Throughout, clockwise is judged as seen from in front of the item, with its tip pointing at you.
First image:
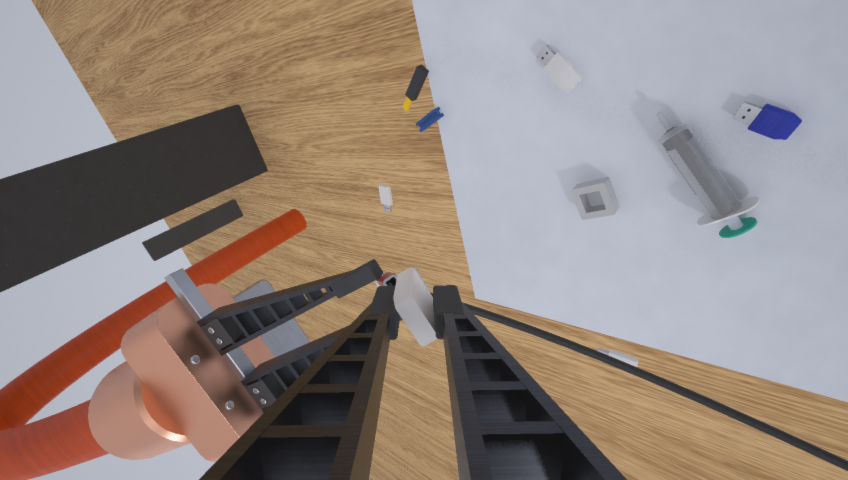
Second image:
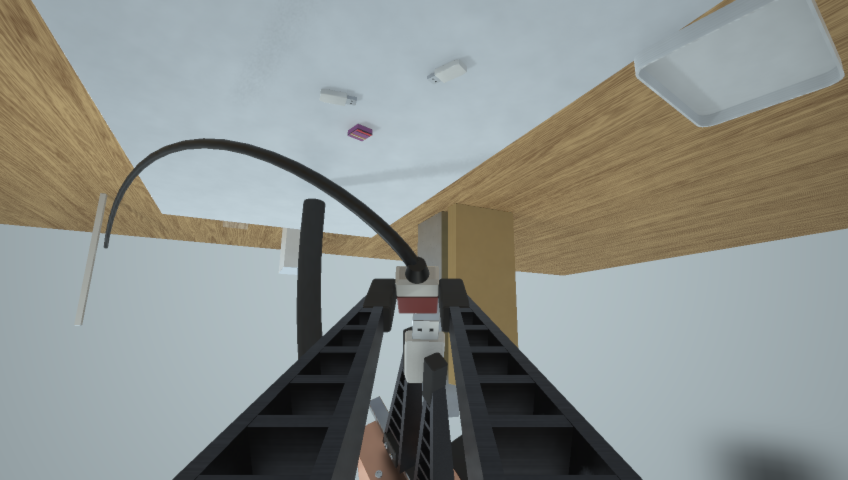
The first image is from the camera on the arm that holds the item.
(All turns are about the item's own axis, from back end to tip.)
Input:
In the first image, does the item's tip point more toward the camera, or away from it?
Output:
away
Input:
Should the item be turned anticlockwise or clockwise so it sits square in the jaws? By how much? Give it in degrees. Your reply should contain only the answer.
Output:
30.9 deg anticlockwise
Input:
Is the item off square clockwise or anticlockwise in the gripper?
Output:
clockwise
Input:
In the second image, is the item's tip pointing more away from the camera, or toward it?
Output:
toward
